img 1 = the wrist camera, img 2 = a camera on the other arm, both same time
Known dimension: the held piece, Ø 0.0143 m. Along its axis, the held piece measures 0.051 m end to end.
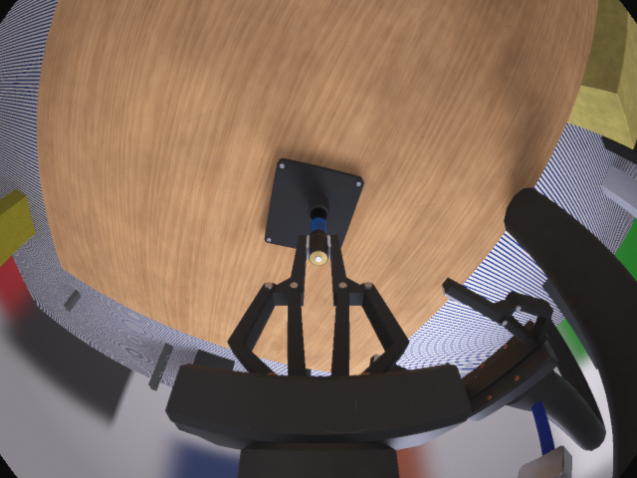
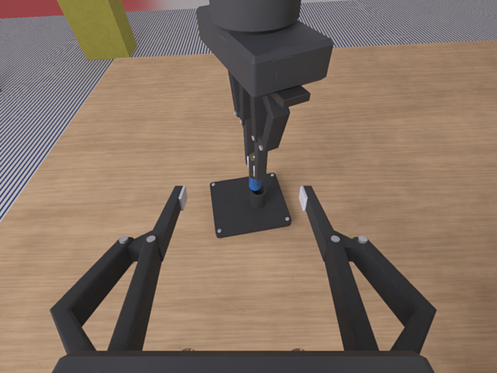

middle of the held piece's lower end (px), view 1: (318,224)
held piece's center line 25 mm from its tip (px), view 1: (318,239)
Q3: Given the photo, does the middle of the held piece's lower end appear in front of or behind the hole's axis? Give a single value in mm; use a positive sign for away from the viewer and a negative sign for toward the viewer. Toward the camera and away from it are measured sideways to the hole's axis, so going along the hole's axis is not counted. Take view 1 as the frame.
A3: 4.4
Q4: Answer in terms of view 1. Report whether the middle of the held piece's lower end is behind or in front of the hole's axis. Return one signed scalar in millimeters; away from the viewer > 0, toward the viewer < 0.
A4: 4.4
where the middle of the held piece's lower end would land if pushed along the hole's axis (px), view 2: (255,190)
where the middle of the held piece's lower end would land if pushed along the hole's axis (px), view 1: (318,219)
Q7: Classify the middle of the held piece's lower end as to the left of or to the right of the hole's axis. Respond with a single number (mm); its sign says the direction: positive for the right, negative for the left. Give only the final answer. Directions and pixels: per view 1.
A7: -0.1
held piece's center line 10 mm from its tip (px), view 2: (255,180)
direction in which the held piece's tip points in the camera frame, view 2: [0.04, 0.63, 0.78]
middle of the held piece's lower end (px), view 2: (255,186)
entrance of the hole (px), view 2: (258,189)
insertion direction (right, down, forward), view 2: [0.04, 0.63, 0.78]
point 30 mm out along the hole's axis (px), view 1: (318,232)
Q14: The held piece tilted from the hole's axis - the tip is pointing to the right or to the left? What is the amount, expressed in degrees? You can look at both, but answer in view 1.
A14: 0.0°
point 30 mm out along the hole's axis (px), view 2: (258,173)
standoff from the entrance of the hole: 9.3 mm
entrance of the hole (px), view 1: (318,215)
